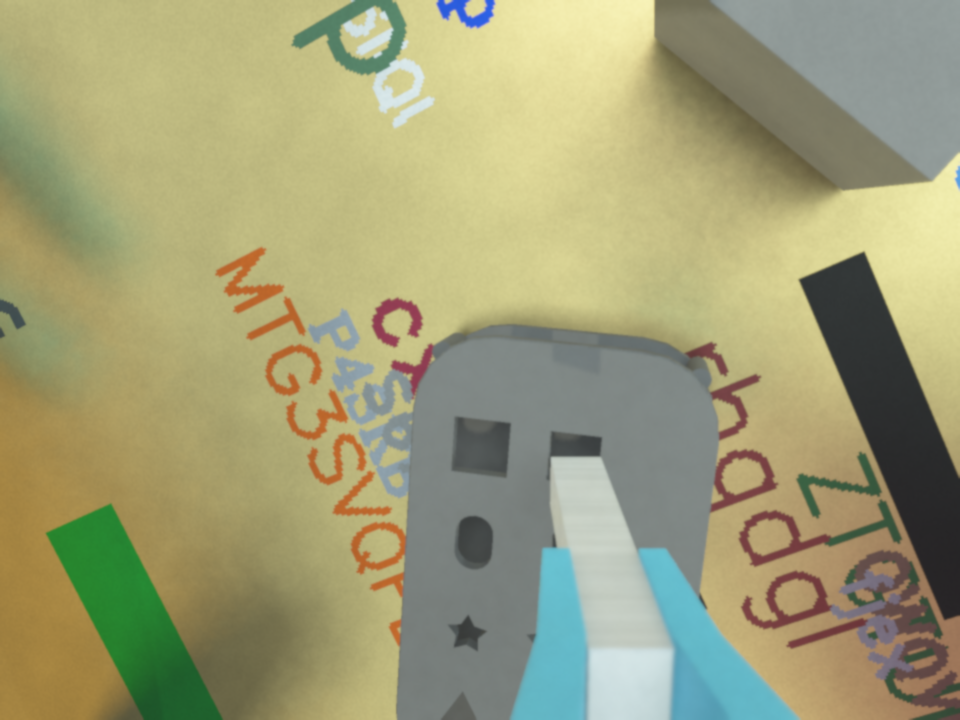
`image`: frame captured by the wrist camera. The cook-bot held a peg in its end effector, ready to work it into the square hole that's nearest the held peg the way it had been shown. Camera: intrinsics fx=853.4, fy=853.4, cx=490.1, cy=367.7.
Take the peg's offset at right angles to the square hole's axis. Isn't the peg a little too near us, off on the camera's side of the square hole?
Yes

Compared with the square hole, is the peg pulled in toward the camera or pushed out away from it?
Pulled in

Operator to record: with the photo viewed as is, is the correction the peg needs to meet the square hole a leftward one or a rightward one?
Leftward

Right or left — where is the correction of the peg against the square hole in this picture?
Left

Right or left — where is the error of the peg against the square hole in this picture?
Right

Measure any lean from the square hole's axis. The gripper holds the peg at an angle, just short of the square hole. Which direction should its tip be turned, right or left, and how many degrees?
Right, 10 degrees

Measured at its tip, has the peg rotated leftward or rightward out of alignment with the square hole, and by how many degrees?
Leftward, 10°

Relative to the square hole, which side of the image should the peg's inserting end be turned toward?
Right

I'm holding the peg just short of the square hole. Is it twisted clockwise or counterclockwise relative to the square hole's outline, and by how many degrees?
Counterclockwise, 4 degrees.

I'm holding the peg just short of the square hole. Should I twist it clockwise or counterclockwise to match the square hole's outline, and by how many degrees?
Clockwise, 4 degrees.
